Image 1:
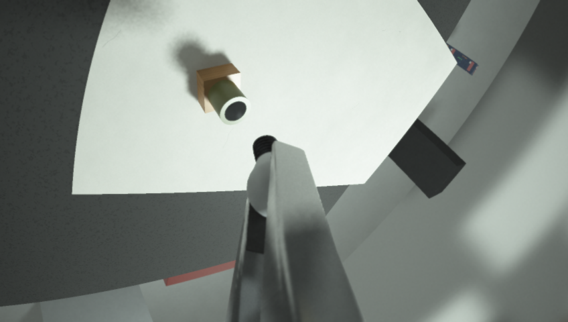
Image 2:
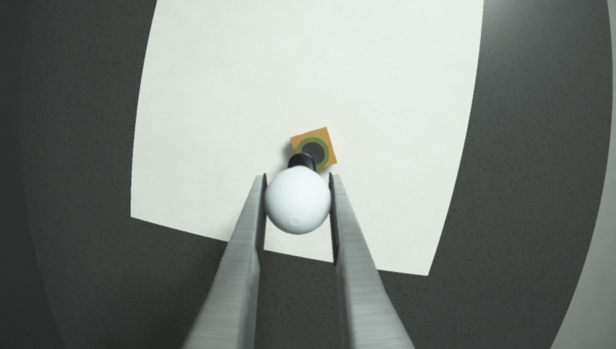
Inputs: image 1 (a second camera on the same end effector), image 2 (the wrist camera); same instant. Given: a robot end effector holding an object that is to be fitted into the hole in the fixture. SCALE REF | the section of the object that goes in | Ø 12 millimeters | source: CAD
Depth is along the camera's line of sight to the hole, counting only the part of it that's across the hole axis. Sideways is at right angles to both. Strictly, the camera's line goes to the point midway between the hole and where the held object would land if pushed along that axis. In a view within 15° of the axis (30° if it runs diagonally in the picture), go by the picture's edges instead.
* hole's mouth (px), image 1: (235, 111)
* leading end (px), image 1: (265, 144)
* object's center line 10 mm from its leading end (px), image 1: (269, 159)
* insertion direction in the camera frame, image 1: [-0.52, -0.67, 0.53]
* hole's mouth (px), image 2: (312, 154)
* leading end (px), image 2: (302, 164)
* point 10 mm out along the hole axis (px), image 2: (311, 156)
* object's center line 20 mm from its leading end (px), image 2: (298, 191)
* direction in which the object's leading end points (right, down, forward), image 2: [0.05, -0.51, 0.86]
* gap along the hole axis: 0.031 m
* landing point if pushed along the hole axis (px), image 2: (306, 155)
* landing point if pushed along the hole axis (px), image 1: (236, 106)
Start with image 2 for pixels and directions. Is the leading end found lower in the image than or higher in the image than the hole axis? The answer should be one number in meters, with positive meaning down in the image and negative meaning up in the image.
0.001
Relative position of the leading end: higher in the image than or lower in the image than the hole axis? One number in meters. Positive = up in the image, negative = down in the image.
-0.001
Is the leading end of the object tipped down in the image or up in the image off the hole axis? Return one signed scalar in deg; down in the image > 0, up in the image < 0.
-20
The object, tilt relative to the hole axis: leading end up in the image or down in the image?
up
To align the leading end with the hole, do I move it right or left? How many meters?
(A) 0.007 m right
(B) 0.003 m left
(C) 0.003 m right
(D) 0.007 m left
C
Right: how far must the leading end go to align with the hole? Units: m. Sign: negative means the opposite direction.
0.003
